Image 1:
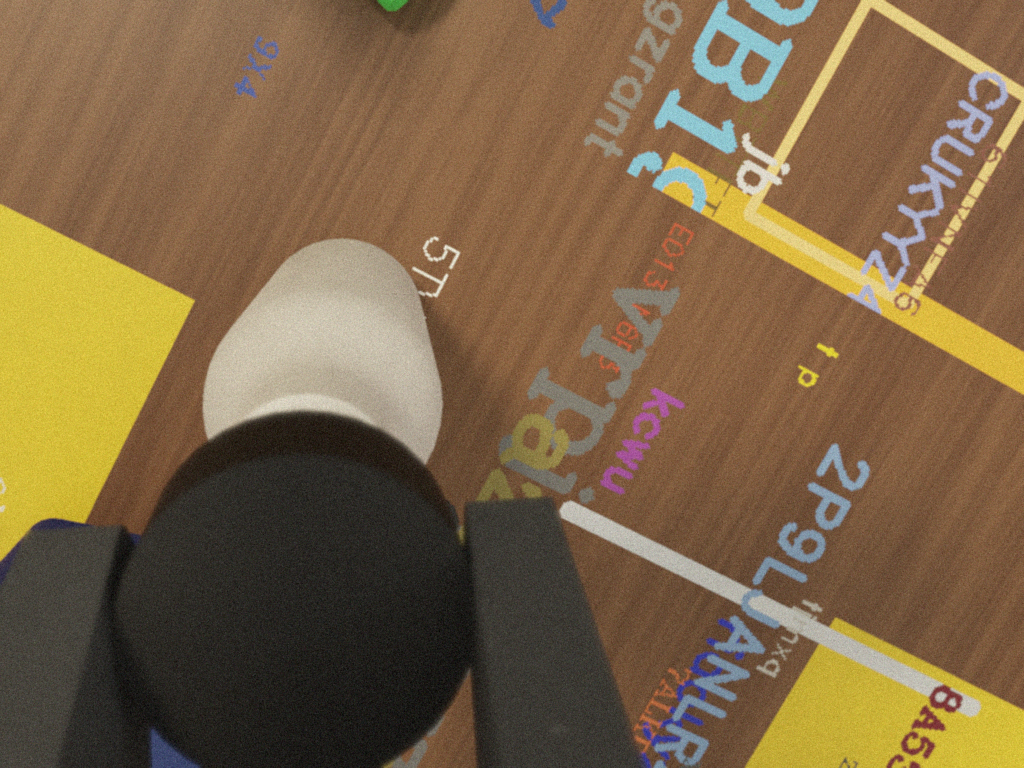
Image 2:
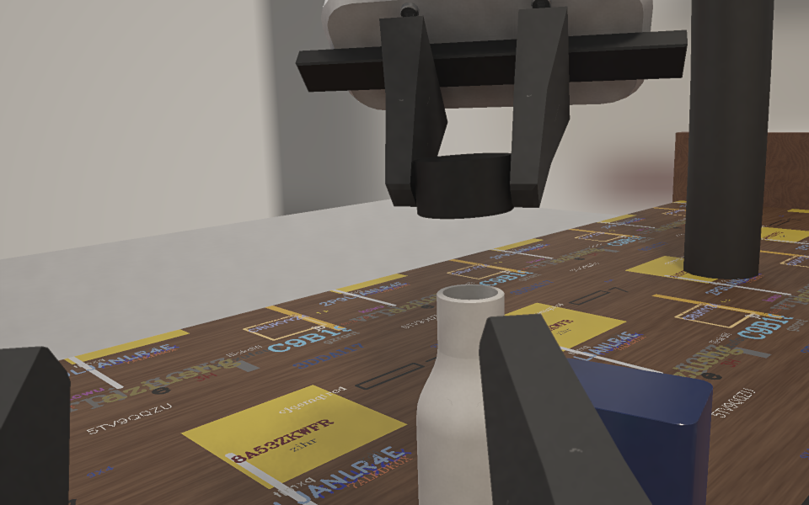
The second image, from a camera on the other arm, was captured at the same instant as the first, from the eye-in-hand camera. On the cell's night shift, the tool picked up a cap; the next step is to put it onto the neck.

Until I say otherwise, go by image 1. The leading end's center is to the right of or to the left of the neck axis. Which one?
Right
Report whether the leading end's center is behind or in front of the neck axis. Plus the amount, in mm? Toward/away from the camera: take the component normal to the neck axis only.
0.3 mm in front
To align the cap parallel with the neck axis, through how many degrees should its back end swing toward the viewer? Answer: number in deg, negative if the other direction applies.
-1
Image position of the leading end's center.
[304, 557]
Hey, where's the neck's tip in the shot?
[307, 482]
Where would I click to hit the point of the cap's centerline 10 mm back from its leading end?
[301, 607]
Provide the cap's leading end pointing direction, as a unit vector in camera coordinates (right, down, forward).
[-0.16, -0.20, 0.97]
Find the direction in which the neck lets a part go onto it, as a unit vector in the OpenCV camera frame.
[-0.11, -0.20, 0.97]
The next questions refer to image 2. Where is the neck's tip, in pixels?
[470, 292]
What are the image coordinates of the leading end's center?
[465, 211]
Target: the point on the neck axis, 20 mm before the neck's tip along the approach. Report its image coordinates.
[469, 214]
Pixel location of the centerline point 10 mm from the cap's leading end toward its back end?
[463, 170]
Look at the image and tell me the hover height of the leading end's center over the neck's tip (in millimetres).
20.6
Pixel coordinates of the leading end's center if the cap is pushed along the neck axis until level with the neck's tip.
[466, 292]
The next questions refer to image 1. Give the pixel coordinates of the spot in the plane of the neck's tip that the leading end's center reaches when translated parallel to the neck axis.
[318, 481]
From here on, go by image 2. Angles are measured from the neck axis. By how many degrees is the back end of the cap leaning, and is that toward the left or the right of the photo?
3°, toward the left.
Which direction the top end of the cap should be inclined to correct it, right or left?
It should be inclined to the right.
